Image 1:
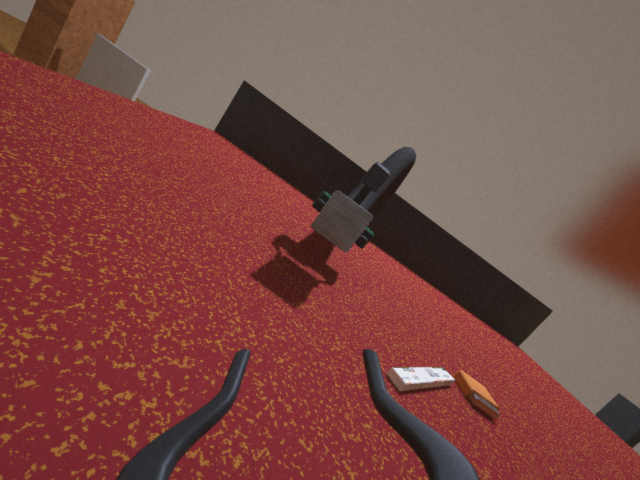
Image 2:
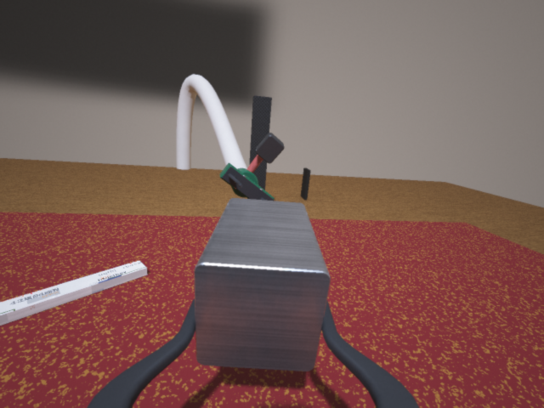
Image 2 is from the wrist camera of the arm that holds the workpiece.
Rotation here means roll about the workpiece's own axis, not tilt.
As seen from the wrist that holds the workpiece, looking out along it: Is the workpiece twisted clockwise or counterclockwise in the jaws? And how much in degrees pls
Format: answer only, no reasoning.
5° clockwise

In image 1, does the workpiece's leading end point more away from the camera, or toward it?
Toward

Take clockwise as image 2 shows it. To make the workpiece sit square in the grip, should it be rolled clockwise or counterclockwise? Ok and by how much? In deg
5° counterclockwise

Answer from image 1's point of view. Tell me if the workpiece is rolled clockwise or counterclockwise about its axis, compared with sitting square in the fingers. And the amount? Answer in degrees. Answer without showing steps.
5° counterclockwise

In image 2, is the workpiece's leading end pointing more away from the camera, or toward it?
Away
